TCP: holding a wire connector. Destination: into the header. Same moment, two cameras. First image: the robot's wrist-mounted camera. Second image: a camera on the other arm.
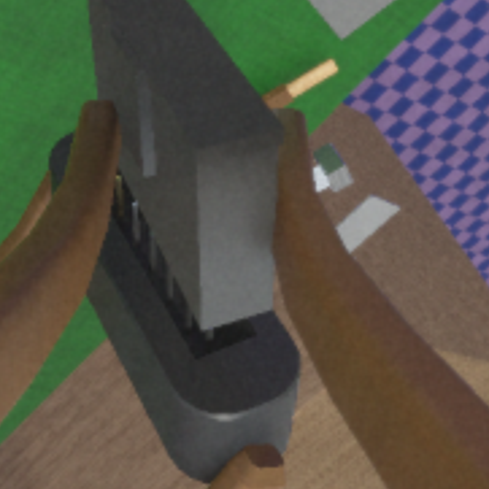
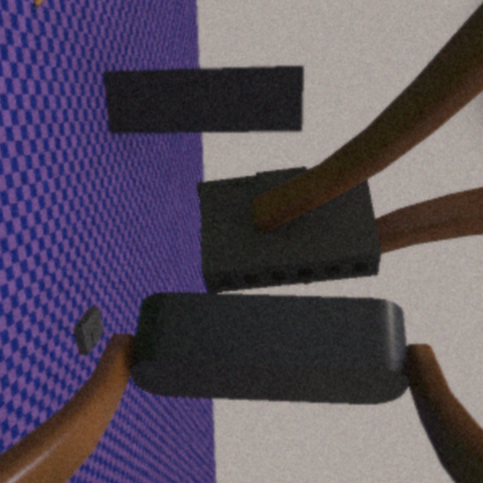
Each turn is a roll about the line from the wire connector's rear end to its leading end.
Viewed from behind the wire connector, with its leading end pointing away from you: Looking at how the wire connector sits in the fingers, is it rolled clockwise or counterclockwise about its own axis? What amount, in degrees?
Counterclockwise, 22.4 degrees

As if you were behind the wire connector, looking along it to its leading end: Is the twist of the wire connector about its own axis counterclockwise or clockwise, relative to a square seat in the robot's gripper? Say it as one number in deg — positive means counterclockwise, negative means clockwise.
22.4

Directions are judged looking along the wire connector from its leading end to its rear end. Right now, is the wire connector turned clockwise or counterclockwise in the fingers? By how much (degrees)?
Clockwise, 22.4 degrees
